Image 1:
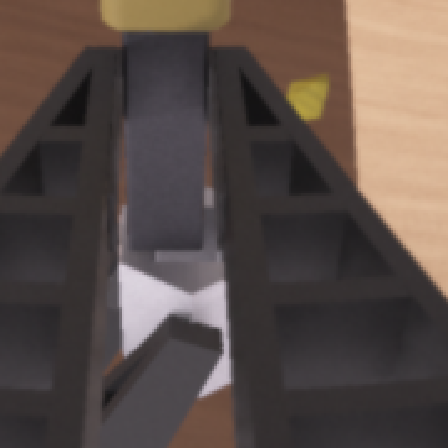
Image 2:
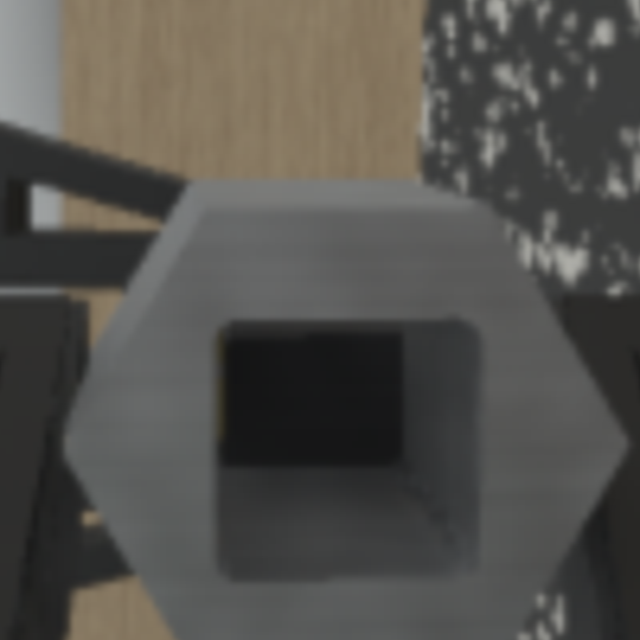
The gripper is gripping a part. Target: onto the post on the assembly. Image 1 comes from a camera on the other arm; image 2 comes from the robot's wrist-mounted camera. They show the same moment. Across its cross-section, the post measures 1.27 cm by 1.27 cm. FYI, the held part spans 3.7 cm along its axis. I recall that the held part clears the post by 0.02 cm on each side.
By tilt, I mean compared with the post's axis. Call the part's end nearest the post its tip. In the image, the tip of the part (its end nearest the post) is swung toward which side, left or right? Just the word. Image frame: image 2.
left
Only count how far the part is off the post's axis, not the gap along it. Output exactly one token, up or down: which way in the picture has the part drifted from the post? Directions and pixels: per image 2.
up
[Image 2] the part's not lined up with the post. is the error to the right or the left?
to the left
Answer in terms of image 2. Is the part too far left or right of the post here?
left
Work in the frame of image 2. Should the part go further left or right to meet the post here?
right
